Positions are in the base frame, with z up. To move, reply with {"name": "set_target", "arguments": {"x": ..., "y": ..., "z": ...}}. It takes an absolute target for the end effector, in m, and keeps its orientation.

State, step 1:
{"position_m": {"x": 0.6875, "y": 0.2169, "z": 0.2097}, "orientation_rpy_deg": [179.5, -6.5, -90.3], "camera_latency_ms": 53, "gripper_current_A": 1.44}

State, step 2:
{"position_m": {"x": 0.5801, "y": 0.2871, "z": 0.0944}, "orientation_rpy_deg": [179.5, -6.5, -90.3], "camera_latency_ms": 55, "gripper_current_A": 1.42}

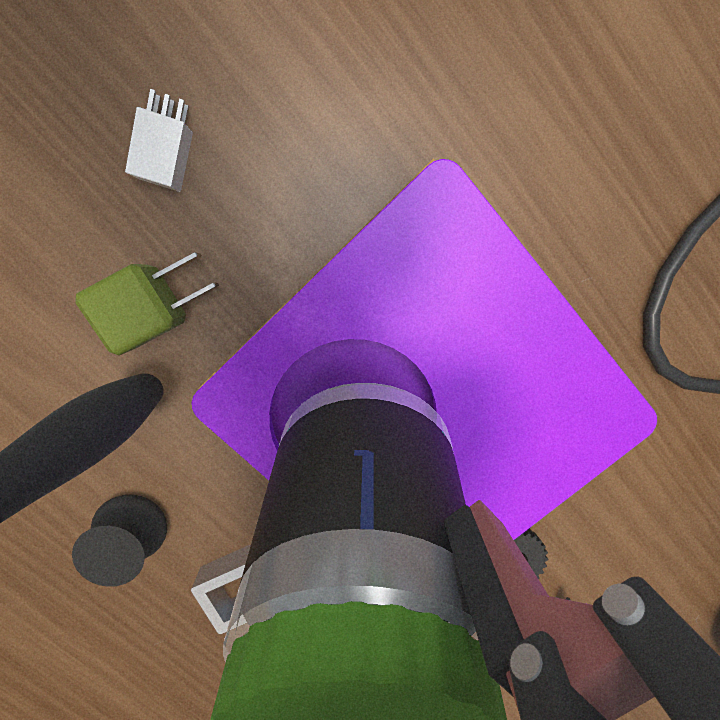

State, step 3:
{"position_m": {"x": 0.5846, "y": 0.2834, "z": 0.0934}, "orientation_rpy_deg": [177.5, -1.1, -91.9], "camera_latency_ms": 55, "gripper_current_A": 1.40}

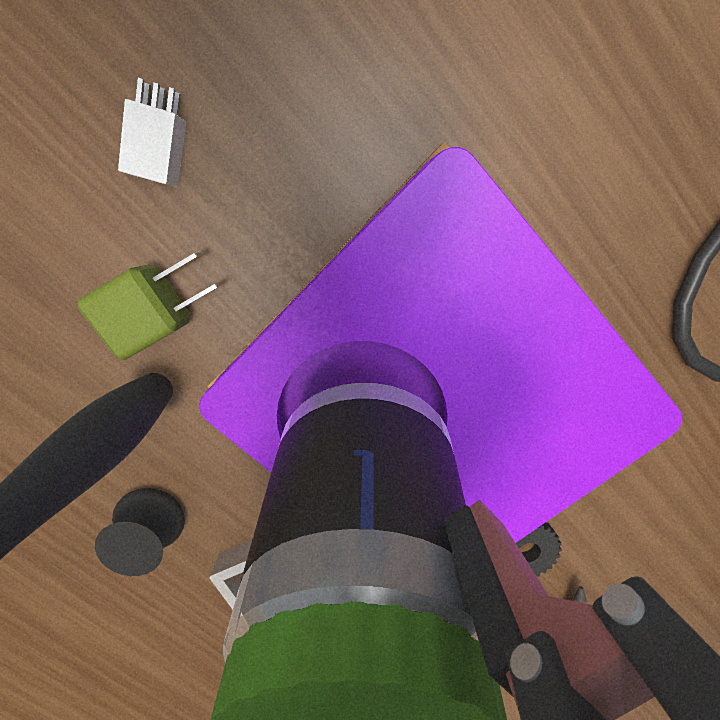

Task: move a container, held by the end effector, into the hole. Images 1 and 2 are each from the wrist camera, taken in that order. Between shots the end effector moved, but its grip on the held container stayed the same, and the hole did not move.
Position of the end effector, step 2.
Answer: {"x": 0.5801, "y": 0.2871, "z": 0.0944}

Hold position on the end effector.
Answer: {"name": "set_target", "arguments": {"x": 0.5846, "y": 0.2834, "z": 0.0934}}
